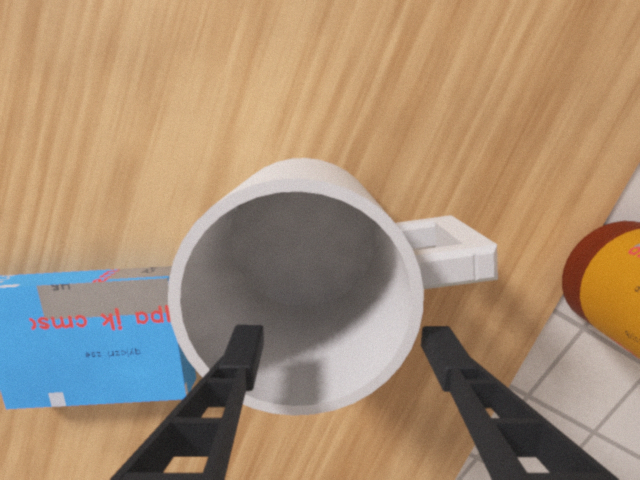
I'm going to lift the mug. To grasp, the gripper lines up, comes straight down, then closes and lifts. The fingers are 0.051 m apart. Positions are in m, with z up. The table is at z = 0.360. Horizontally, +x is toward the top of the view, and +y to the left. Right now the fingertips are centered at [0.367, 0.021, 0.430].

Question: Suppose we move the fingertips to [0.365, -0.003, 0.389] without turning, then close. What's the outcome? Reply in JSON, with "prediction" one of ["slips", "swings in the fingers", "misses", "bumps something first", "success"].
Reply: {"prediction": "success"}

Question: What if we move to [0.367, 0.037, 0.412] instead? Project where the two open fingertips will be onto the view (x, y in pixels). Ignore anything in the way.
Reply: [227, 312] and [366, 313]

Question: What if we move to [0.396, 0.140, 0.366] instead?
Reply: [14, 210] and [128, 211]

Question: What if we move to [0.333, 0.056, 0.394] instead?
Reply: [195, 367] and [314, 368]

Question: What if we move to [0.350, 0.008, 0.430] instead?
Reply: [307, 379] and [458, 380]

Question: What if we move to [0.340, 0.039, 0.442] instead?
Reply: [205, 430] and [368, 431]

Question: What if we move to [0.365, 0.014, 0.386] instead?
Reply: [293, 288] and [412, 289]
